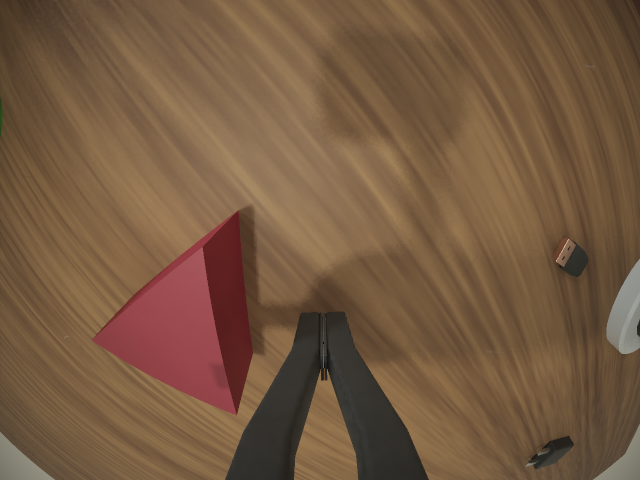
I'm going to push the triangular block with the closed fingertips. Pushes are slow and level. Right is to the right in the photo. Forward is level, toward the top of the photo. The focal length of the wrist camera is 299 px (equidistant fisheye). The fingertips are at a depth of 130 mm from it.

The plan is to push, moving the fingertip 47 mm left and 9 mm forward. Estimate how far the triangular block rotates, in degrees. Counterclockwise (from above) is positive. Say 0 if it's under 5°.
0

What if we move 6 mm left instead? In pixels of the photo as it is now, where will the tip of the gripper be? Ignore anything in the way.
[308, 324]

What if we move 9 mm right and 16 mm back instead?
[341, 351]
